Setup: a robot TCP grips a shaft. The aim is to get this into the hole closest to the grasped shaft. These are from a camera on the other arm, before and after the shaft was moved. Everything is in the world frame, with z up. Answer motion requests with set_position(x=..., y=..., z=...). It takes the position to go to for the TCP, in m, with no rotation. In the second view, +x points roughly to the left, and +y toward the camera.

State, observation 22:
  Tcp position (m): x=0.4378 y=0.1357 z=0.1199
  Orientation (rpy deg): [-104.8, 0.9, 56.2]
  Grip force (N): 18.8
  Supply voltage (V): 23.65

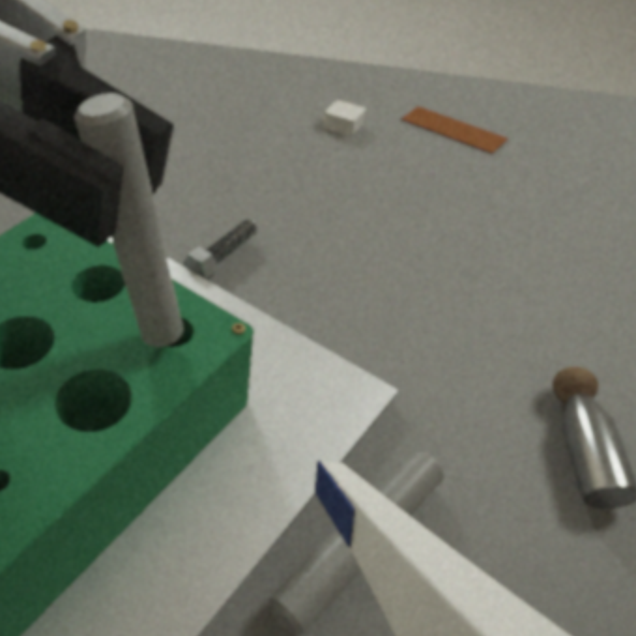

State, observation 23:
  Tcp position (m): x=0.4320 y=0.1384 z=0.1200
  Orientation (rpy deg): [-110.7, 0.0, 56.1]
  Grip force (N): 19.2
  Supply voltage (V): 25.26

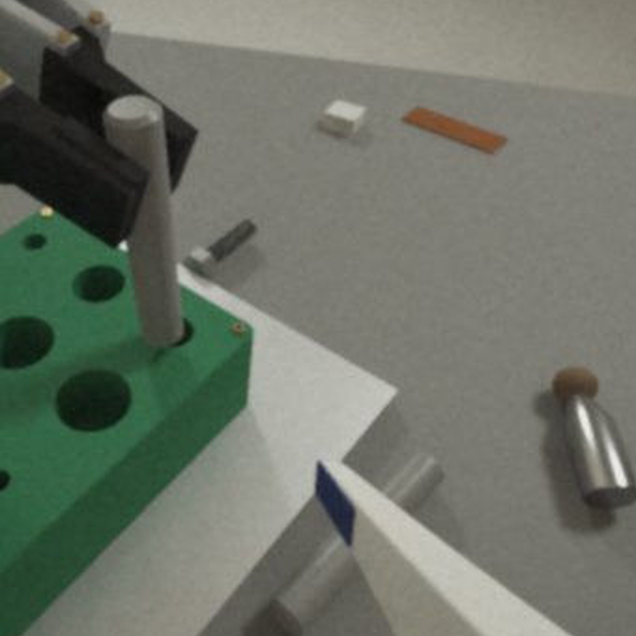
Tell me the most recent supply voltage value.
25.26 V
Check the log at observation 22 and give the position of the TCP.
x=0.4378 y=0.1357 z=0.1199
